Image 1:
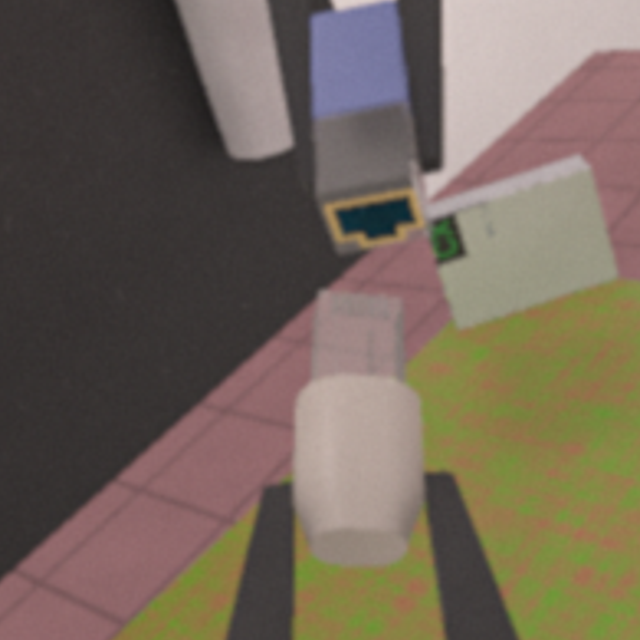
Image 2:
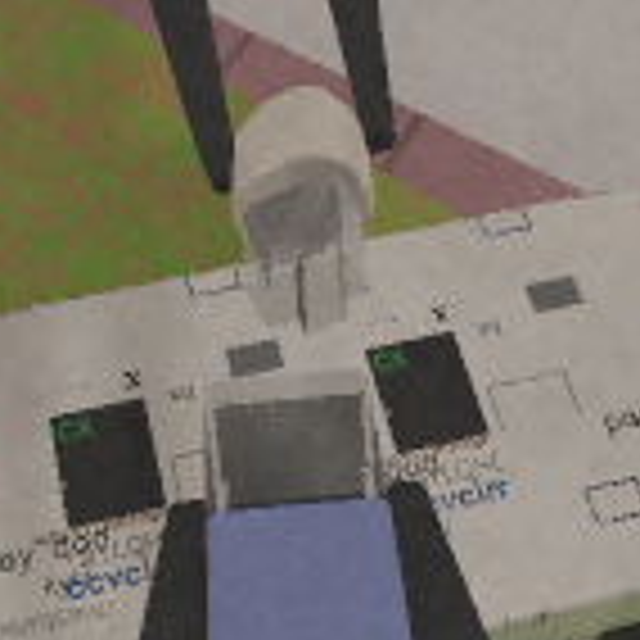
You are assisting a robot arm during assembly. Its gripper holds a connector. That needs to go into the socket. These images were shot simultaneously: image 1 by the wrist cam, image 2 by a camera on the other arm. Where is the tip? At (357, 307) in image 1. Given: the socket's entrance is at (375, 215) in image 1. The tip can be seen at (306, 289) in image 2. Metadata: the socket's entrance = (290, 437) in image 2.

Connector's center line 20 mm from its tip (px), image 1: (358, 437)
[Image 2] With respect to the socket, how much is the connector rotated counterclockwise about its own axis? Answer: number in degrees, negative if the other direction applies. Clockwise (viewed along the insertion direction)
-21
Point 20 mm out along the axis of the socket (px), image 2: (279, 309)
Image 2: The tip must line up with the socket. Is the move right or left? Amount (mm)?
3.0 mm left
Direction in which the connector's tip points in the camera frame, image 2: [-0.01, 0.43, -0.90]
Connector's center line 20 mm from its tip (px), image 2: (301, 186)
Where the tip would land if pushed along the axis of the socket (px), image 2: (319, 407)
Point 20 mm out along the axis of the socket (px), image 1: (383, 324)
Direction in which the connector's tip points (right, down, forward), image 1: [0.01, -0.69, 0.72]
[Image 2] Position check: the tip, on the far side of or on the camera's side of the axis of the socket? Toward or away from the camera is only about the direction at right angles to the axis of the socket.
Camera's side
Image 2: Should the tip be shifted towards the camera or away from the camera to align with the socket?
Away
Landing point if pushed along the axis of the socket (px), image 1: (351, 206)
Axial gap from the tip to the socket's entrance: 18.6 mm
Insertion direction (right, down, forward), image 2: [0.04, 0.42, -0.91]
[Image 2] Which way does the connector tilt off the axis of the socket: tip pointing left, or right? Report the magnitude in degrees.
3 degrees left
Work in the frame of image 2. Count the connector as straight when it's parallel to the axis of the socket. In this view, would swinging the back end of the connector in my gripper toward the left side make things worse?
No
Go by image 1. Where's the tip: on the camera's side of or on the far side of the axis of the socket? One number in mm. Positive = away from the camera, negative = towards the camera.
-2.6
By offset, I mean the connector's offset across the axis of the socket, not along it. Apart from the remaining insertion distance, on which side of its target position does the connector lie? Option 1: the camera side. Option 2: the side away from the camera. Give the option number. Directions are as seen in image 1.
1
